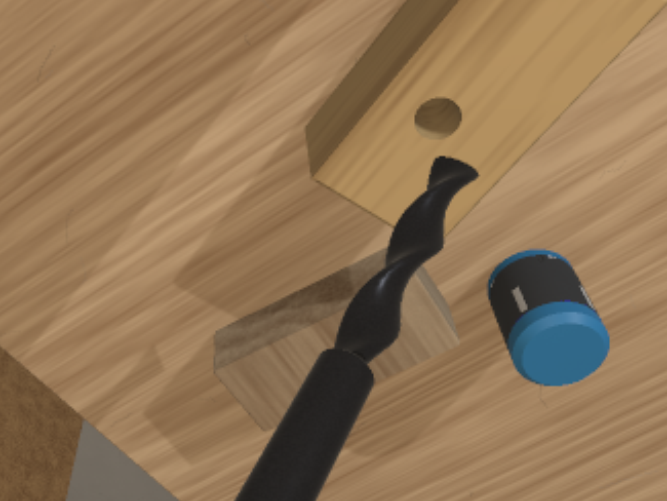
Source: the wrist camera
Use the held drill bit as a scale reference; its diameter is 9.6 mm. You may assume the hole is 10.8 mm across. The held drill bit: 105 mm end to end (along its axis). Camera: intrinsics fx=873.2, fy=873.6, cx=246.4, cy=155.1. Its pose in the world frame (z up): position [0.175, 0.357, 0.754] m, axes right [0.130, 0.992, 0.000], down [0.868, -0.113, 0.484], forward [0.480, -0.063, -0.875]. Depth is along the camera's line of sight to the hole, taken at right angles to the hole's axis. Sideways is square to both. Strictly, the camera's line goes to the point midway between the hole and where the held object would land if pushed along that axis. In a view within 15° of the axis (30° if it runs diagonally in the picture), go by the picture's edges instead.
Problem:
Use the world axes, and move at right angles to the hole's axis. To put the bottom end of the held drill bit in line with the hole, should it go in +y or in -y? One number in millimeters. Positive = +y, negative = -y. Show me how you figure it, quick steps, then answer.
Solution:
Move right ≈ 0.4 mm, along [-0.32, 0.95, 0.00]
Move away from the camera ≈ 0.5 mm, along [0.95, 0.32, 0.00]
y: 0.4 × 0.95 + 0.5 × 0.32 = 0.5 mm
Final answer: 0.5

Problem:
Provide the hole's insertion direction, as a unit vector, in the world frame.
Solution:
[0.00, 0.00, -1.00]

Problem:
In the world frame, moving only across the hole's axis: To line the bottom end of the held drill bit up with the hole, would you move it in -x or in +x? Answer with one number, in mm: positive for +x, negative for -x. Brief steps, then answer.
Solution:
Move right ≈ 0.4 mm, along [-0.32, 0.95, 0.00]
Move away from the camera ≈ 0.5 mm, along [0.95, 0.32, 0.00]
x: 0.4 × -0.32 + 0.5 × 0.95 = 0.3 mm
Final answer: 0.3

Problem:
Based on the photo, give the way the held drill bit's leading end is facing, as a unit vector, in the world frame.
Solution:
[-0.06, 0.48, -0.88]

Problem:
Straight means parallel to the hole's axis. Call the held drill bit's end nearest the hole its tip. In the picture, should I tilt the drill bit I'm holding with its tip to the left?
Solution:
Yes

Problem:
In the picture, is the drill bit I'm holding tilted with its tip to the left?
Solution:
No

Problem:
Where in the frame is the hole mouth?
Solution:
(437, 118)

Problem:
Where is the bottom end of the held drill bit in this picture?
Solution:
(456, 167)

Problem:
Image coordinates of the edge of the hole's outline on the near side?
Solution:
(429, 99)

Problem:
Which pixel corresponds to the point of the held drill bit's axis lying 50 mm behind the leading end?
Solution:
(366, 333)

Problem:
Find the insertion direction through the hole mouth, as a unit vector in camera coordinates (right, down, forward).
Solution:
[0.00, -0.48, 0.87]

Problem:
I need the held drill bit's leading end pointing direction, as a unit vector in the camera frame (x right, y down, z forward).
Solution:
[0.47, -0.53, 0.71]

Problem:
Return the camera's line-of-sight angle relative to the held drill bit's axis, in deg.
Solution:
38°

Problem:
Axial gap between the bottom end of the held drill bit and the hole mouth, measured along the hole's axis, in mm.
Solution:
22.9 mm

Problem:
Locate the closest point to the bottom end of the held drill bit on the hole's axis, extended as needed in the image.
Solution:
(459, 168)

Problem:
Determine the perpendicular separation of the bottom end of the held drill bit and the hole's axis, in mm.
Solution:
0.7 mm
